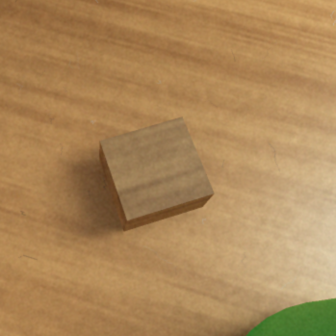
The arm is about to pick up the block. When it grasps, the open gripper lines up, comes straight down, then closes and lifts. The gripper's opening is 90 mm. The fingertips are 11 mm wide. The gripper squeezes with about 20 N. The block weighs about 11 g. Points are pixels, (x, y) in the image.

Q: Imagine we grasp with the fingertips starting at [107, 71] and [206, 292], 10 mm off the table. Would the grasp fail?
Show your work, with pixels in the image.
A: Way in: clear.
The fingers overlap it by 8 mm from their tips.
Width at the pads: 30 mm
Once gripped, the pads press on it head-on.
Weight: about 11 g
Center of mass: [152, 174], 0 mm horizontally from the middle of where it's gripped
The pads can hold that.
Answer: No
